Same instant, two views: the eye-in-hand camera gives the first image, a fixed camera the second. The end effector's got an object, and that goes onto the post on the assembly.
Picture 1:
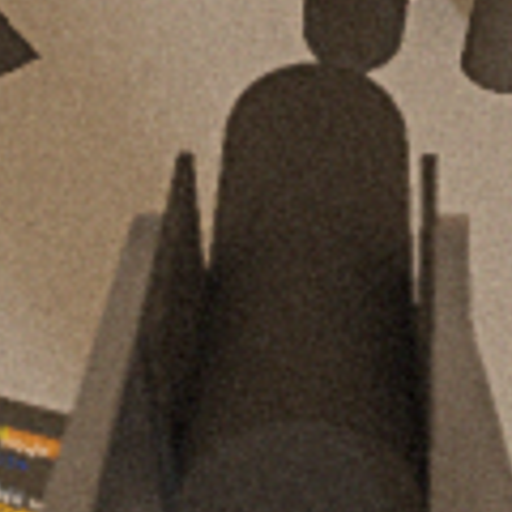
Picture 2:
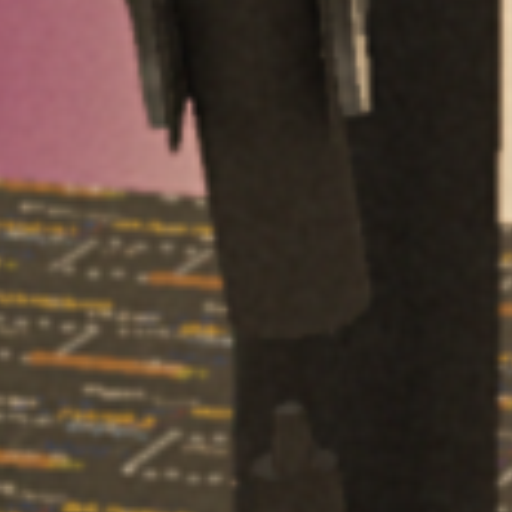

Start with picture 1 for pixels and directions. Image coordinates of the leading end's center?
[316, 142]

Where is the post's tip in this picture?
[350, 68]

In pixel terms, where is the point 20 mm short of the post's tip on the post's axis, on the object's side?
[338, 196]

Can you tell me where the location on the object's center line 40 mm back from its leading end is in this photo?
[305, 428]

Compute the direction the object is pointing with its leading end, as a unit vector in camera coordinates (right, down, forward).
[-0.05, -0.58, 0.82]

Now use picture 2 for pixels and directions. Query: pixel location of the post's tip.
[288, 408]

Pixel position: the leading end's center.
[299, 308]

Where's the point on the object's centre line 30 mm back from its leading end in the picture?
[258, 59]

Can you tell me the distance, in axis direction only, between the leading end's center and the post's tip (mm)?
11.9 mm

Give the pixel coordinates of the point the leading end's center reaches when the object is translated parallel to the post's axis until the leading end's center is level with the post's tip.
[310, 406]

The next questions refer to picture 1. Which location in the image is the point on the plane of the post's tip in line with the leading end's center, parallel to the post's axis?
[324, 69]

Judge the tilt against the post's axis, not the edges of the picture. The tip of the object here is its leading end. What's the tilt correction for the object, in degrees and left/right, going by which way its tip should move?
2° right
